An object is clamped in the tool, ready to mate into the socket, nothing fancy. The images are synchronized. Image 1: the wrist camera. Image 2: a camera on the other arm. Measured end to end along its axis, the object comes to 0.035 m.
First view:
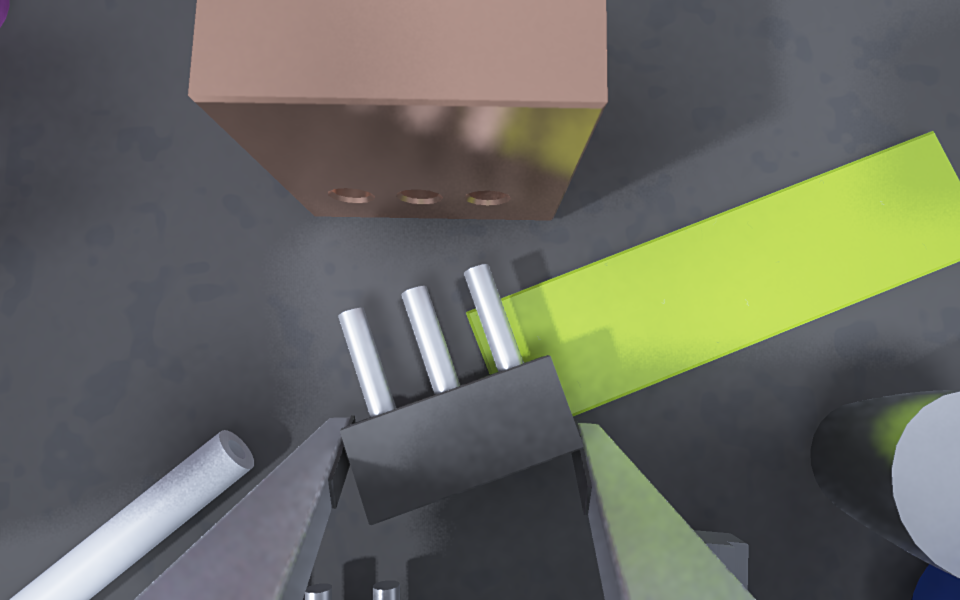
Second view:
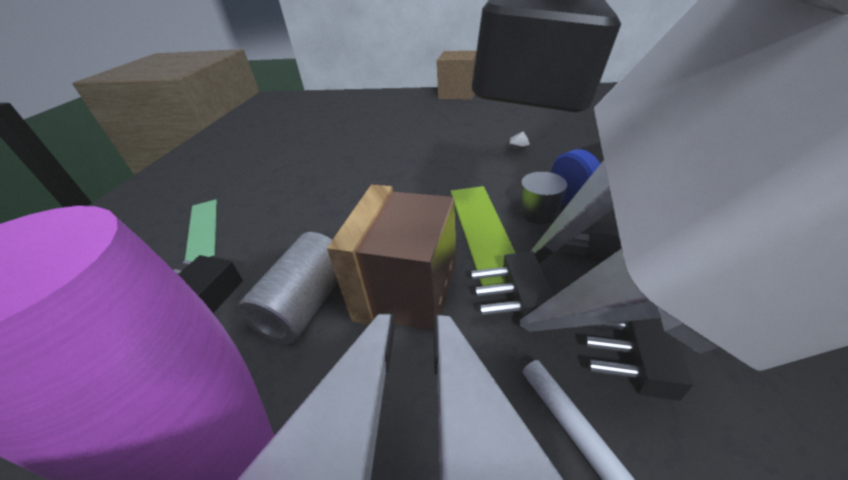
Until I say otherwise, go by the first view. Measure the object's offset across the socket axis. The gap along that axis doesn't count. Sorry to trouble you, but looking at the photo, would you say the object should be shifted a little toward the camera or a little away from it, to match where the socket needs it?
toward

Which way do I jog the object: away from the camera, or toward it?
toward

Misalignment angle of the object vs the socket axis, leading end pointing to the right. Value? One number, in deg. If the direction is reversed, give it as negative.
-20

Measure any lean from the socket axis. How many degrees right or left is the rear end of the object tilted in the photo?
20° right.

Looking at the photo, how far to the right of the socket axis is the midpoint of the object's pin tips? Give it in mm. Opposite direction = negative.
-0.4

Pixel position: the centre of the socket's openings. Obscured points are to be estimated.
[419, 197]

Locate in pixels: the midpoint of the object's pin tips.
[413, 290]

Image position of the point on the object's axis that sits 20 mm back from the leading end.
[449, 395]

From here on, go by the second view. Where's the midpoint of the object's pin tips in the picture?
[476, 291]

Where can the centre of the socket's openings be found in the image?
[446, 279]

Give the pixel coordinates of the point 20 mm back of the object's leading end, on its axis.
[514, 287]

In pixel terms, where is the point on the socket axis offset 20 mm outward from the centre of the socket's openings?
[484, 284]

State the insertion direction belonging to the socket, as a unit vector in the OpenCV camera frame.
[-0.96, -0.11, 0.25]

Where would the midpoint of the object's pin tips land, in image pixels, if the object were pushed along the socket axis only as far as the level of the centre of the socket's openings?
[446, 287]

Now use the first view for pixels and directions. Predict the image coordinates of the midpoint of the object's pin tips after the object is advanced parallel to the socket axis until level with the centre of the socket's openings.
[416, 205]

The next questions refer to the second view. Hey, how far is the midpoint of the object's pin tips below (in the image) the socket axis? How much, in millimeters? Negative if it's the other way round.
4.2

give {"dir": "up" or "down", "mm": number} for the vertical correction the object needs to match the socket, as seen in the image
{"dir": "up", "mm": 4.2}
